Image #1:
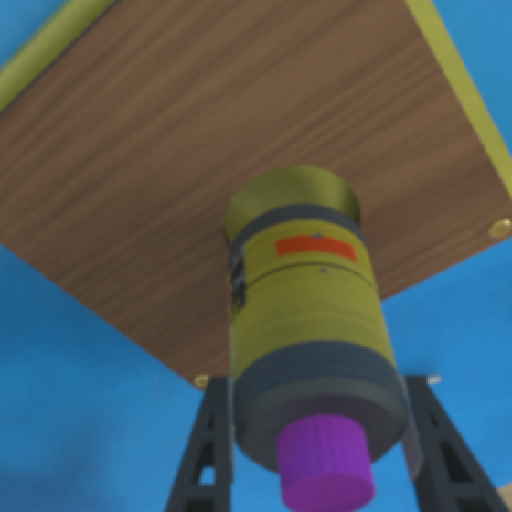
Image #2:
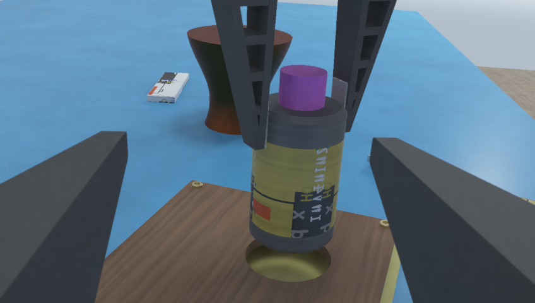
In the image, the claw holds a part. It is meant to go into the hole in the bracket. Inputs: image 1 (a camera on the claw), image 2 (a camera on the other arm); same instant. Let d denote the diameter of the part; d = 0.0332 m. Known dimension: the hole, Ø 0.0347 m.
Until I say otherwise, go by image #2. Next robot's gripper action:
It's lined up and straight, so slide it straight in.
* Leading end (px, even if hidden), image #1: (295, 255)
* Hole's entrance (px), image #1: (291, 225)
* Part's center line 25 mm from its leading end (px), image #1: (305, 330)
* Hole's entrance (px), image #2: (288, 255)
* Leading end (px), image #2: (290, 232)
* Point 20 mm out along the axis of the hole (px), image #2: (291, 212)
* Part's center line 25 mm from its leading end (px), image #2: (295, 175)
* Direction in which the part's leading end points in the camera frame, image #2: [-0.05, 0.92, 0.39]
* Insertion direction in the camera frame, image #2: [-0.05, 0.92, 0.39]
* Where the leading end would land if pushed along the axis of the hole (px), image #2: (288, 256)
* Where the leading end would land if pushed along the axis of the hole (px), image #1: (291, 227)
